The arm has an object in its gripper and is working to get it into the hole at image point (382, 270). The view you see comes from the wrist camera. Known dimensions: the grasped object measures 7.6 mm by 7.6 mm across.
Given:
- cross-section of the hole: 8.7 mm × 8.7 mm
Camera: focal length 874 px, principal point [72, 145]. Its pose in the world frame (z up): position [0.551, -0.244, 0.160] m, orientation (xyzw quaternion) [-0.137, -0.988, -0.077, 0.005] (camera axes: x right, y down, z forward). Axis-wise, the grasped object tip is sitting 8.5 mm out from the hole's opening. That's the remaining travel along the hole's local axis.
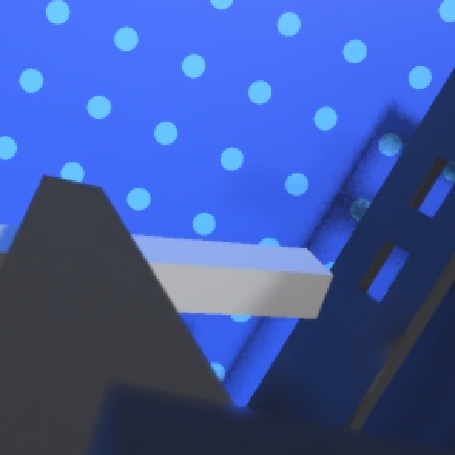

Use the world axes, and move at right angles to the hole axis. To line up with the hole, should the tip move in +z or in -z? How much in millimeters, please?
0.3 mm +z
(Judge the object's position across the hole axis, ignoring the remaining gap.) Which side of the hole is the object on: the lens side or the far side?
the far side
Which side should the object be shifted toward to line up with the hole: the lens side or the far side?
the lens side
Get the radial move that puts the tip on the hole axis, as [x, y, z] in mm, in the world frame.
[-4.9, -4.9, 0.3]
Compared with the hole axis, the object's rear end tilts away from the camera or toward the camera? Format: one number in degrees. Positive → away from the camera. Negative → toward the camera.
-16.2
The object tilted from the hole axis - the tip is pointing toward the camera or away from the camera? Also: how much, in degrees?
16.2° away
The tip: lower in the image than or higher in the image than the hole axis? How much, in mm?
6.9 mm lower
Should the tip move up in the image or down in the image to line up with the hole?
up
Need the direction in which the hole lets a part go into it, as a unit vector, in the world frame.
[-0.71, 0.70, 0.00]
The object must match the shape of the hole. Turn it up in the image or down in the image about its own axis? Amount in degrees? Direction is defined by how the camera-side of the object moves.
9.6° up
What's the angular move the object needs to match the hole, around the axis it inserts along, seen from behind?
9.6 degrees counterclockwise
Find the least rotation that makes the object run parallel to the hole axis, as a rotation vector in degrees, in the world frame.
[12, 12, -19]
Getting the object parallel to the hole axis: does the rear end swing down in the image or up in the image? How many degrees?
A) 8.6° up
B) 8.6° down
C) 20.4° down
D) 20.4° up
D
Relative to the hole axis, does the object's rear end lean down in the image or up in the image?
down
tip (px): [311, 283]
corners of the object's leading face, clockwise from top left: [306, 248], [333, 274], [316, 318], [291, 290]
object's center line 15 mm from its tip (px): [225, 277]
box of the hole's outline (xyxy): [357, 239, 409, 304]
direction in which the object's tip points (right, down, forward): [0.93, 0.11, 0.34]
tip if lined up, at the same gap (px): [335, 244]
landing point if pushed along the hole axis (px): [358, 308]
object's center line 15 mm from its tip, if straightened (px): [227, 236]
